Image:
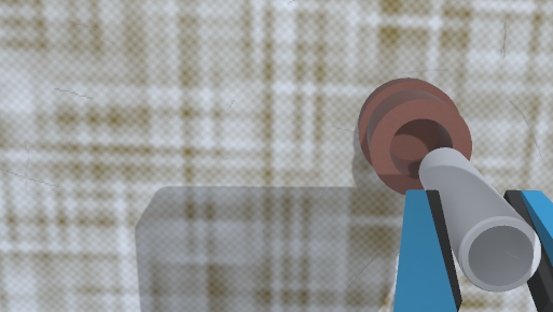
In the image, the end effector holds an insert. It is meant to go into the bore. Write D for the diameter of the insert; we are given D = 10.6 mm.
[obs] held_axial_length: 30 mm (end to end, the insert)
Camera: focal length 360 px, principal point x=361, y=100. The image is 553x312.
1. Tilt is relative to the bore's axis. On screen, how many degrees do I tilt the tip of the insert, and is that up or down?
2°, up
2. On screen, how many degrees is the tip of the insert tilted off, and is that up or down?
2°, down
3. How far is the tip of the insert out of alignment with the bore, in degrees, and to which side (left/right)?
2 degrees, right
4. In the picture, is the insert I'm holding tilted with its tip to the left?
No
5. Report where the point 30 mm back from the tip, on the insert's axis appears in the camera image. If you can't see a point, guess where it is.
x=499, y=254
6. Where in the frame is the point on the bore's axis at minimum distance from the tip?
x=424, y=153
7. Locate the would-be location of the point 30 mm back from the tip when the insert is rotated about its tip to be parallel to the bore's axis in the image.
x=505, y=260
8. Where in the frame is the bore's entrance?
x=421, y=149
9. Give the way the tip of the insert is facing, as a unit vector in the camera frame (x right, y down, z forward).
[-0.01, -0.16, 0.99]
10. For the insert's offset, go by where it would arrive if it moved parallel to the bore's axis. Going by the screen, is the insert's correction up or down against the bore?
The correction is up on the screen.
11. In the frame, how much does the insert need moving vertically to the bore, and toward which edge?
4.0 mm, toward the top edge
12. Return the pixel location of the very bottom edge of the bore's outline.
x=420, y=179
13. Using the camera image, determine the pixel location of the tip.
x=444, y=171
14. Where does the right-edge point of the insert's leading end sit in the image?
x=469, y=171
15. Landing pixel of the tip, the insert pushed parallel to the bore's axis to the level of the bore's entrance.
x=440, y=166
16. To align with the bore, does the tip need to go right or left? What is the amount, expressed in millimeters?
left, 4.4 mm
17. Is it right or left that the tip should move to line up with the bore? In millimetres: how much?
left, 4.4 mm
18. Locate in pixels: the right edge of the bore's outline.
x=452, y=149
